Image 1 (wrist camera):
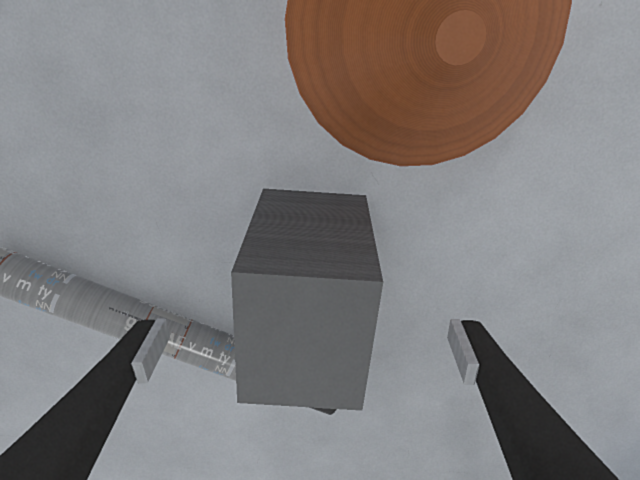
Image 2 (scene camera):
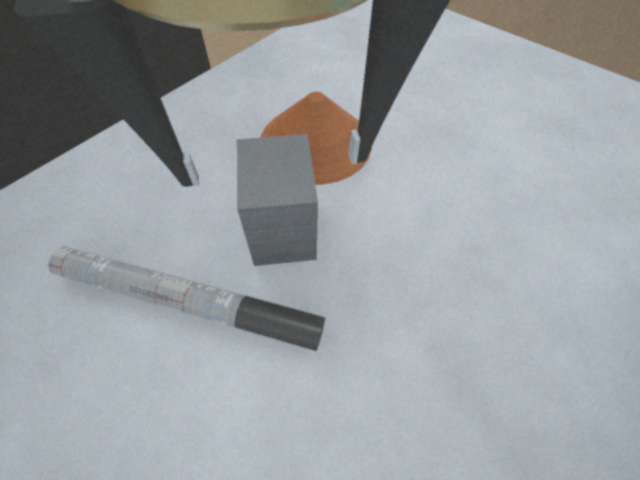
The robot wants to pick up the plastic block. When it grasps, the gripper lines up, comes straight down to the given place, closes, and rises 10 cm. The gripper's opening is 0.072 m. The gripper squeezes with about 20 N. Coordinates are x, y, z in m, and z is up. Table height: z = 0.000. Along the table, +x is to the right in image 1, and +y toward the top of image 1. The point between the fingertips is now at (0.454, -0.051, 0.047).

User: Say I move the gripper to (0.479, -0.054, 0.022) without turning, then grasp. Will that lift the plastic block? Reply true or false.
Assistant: false

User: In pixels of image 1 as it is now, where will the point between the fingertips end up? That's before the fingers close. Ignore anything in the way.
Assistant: (393, 282)

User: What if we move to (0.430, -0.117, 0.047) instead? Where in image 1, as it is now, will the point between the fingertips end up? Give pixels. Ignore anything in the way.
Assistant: (237, 479)

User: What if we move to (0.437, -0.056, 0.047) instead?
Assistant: (243, 342)
